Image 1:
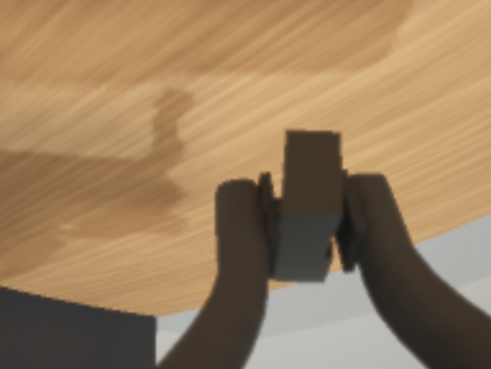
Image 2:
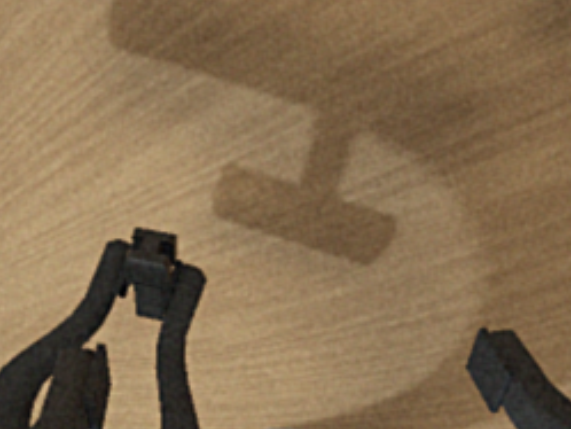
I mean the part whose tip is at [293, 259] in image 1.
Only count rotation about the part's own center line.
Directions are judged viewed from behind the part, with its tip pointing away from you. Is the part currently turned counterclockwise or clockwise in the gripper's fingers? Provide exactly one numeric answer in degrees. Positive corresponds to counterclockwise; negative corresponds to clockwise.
-9
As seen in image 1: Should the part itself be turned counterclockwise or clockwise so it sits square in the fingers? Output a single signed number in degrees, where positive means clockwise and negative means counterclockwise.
-9
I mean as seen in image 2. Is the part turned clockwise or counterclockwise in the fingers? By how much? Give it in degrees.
counterclockwise, 9 deg
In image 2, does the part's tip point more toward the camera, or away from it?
toward
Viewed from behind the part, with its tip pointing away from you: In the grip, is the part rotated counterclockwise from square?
no
